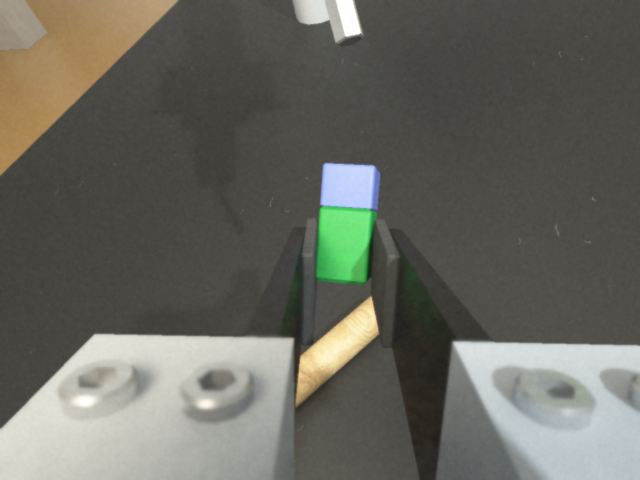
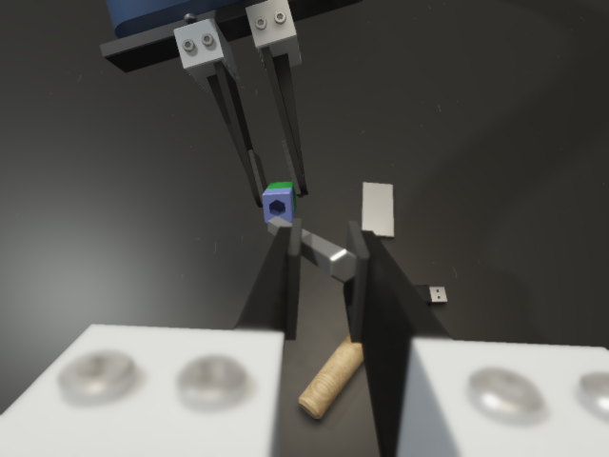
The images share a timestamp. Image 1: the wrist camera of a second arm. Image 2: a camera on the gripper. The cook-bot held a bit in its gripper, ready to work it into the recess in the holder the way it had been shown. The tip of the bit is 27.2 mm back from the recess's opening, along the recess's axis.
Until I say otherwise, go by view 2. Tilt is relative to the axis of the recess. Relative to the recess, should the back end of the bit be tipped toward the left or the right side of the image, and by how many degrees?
Toward the left side, 18 degrees
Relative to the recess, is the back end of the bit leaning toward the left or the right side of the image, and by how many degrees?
Toward the right side, 18 degrees
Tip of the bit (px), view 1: [350, 41]
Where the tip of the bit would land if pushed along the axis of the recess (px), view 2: [283, 206]
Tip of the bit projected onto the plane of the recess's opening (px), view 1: [340, 166]
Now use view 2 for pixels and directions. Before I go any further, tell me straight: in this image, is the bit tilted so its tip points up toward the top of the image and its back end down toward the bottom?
No
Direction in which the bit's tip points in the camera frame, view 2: [-0.27, -0.13, 0.95]
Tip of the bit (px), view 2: [276, 225]
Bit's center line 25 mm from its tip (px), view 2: [294, 236]
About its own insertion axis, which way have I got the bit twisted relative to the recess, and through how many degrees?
Clockwise, through 6 degrees.
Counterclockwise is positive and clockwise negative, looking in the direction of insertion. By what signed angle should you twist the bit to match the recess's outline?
+6°
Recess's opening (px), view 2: [277, 208]
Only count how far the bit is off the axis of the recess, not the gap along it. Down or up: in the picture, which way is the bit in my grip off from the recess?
up
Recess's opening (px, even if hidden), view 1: [352, 167]
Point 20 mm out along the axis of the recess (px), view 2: [271, 222]
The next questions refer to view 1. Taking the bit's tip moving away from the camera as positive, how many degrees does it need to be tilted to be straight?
-4°
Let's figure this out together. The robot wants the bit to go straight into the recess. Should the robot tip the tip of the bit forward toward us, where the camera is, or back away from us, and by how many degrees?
Forward toward us, 4 degrees.
